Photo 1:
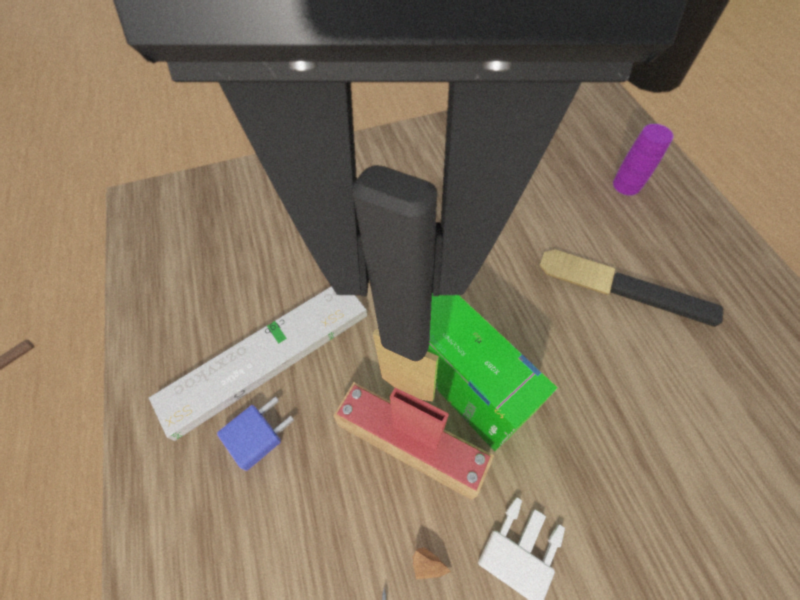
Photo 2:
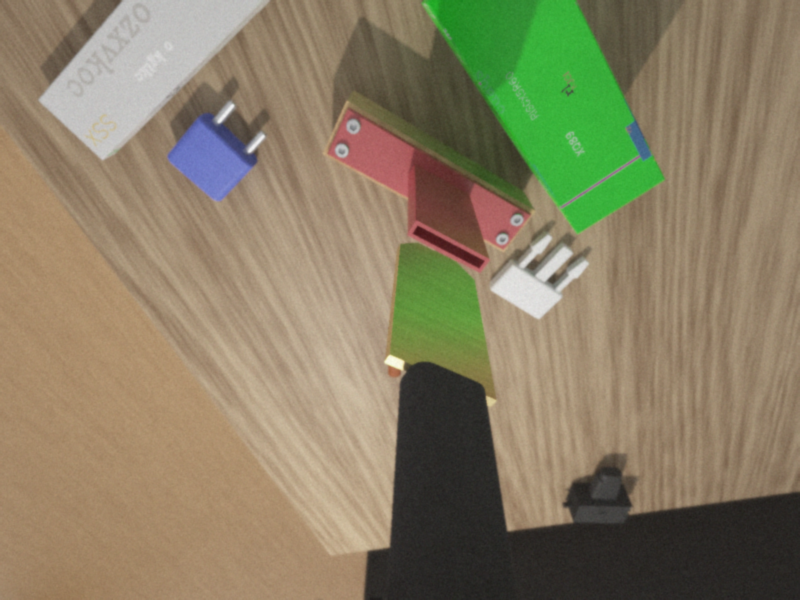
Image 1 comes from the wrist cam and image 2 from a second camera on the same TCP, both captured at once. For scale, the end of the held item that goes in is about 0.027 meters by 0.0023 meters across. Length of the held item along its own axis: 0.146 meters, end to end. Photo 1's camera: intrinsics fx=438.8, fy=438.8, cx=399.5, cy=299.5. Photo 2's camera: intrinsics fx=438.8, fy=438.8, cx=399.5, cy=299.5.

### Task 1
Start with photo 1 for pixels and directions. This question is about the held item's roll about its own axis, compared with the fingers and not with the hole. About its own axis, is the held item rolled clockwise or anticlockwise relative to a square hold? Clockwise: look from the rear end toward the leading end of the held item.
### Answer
clockwise
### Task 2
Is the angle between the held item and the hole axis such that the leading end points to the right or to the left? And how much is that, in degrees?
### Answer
1° right
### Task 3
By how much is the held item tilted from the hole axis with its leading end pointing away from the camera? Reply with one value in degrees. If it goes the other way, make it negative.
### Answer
0
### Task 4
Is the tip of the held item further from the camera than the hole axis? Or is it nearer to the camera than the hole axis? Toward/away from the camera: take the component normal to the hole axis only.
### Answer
further
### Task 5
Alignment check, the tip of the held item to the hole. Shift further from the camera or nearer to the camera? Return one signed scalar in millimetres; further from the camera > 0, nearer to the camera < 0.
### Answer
-3
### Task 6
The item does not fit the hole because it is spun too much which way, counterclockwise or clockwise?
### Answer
counterclockwise
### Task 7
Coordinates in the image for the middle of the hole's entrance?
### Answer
(418, 405)
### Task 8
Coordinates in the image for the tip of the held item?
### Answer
(408, 392)
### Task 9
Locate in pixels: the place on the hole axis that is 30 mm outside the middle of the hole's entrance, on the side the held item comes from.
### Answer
(420, 387)
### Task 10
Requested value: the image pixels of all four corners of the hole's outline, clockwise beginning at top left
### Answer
(396, 390), (445, 415), (442, 421), (393, 396)
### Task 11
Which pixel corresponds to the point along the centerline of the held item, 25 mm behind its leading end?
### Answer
(407, 375)
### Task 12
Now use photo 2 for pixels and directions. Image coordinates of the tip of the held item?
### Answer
(435, 253)
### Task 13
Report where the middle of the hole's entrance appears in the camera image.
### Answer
(449, 247)
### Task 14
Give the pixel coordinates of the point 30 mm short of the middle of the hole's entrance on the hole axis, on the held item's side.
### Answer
(456, 293)
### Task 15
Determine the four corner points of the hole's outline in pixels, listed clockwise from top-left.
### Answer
(417, 225), (485, 260), (479, 268), (412, 233)
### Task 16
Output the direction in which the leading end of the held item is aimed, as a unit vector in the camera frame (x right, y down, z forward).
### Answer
[0.04, -0.56, 0.83]
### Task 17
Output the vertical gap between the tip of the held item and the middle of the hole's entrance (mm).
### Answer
11
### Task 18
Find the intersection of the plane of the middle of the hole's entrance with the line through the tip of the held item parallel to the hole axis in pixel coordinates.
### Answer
(434, 238)
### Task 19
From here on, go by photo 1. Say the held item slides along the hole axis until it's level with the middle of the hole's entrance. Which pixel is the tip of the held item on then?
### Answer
(408, 398)
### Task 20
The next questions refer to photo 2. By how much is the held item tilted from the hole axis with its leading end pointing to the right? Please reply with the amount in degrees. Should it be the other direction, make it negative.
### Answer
+1
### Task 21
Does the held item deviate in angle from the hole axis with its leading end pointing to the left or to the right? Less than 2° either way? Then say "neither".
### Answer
neither
